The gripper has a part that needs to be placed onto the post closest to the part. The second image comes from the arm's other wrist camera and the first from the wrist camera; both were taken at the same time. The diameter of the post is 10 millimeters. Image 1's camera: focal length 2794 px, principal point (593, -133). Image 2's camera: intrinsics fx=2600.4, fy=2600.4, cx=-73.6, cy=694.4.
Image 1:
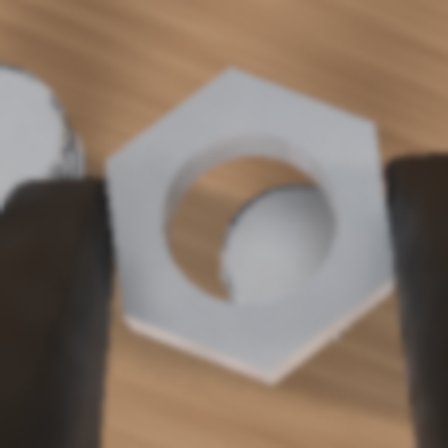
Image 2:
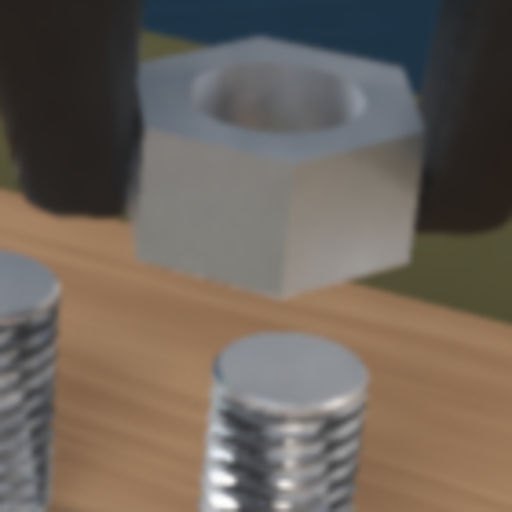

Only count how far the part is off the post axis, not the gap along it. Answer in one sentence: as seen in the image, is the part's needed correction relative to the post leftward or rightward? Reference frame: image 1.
Its needed correction is rightward.

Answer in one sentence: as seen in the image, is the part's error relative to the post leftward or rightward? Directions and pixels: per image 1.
Its error is leftward.

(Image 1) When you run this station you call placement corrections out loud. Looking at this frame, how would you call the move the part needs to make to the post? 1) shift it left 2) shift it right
2
